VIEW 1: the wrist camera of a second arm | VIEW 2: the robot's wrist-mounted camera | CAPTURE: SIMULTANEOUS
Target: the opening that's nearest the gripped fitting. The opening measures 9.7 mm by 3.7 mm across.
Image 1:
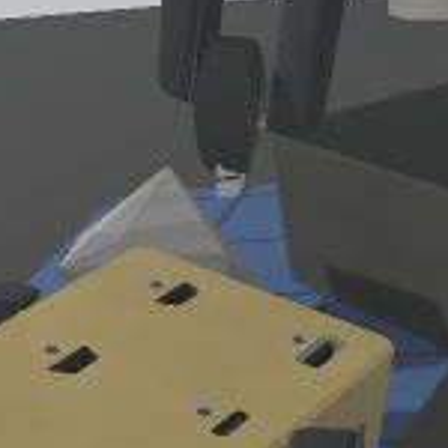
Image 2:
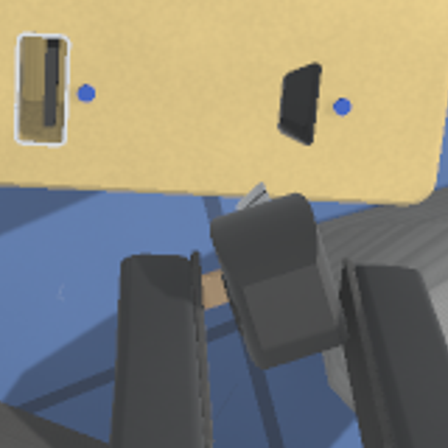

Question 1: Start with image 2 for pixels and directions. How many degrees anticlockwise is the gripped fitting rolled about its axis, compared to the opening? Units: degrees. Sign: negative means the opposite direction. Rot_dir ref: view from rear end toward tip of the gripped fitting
21.0
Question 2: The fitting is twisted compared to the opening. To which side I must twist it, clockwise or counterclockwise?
Clockwise
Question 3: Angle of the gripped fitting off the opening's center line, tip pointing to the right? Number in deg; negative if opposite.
-3.8
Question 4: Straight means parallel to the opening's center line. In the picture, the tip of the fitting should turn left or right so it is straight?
right
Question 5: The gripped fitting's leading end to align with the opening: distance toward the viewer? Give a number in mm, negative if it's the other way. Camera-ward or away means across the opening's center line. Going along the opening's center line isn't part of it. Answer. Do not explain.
3
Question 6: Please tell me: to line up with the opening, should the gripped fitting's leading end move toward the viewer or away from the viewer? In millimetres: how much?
Toward, 3 mm
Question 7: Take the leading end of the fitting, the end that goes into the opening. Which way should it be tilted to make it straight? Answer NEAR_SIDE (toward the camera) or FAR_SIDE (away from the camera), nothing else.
NEAR_SIDE
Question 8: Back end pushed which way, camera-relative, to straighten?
Away from the camera.
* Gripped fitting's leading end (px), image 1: (232, 185)
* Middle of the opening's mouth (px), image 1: (179, 295)
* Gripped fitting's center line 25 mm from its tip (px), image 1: (230, 50)
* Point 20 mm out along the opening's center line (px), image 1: (188, 191)
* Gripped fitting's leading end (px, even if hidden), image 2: (260, 226)
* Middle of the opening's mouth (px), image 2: (298, 103)
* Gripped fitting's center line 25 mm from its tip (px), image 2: (291, 314)
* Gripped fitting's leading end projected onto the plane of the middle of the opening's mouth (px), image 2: (246, 142)
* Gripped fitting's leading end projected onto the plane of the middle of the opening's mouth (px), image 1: (221, 295)
